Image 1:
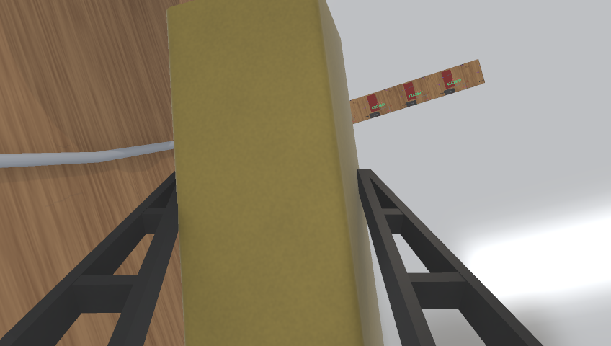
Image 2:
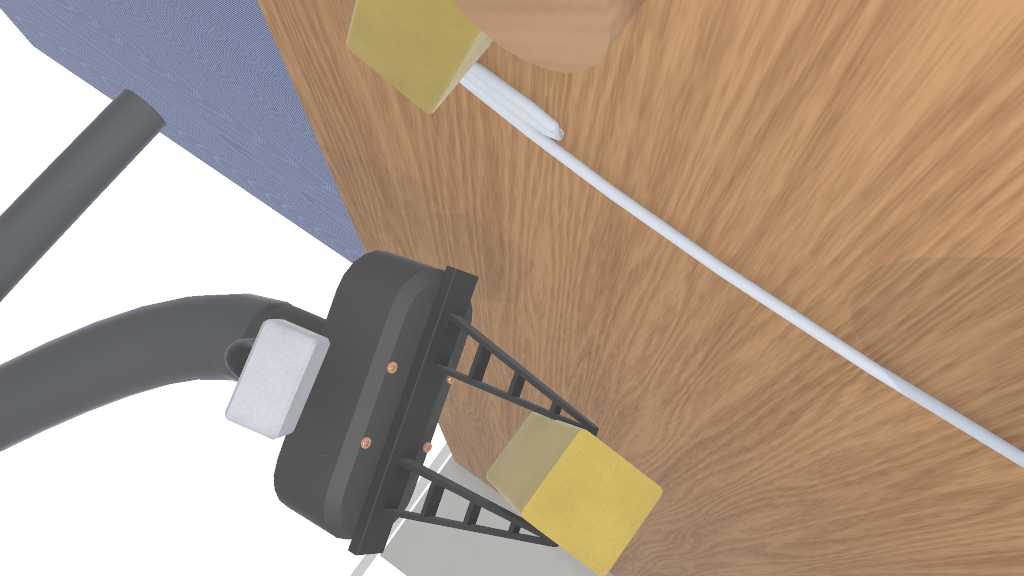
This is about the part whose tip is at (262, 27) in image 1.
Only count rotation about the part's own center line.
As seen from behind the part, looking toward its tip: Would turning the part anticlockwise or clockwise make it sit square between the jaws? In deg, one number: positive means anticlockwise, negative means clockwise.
-19
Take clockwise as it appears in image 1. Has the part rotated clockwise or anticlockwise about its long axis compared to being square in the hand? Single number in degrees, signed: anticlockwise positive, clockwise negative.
19
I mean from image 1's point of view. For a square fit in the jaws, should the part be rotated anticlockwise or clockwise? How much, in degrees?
clockwise, 19 degrees
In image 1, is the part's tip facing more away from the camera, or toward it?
away
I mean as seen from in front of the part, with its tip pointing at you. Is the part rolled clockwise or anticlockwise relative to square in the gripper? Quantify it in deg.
clockwise, 19 degrees
